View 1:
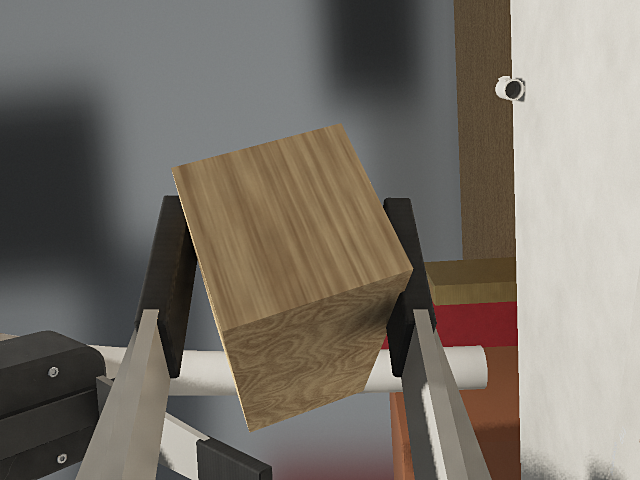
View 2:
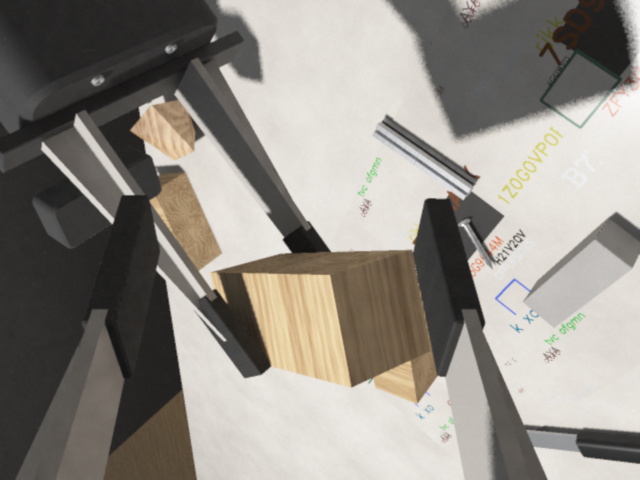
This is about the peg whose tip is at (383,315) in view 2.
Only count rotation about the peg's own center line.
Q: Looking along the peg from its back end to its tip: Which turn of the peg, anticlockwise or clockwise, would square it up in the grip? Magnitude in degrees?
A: 19° clockwise

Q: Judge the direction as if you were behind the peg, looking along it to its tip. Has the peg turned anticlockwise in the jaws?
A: yes

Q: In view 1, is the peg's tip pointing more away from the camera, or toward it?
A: away

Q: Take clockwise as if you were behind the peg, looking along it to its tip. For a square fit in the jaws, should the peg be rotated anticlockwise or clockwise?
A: clockwise

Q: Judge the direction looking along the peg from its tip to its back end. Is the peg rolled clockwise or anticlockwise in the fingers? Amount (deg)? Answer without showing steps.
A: 19° clockwise
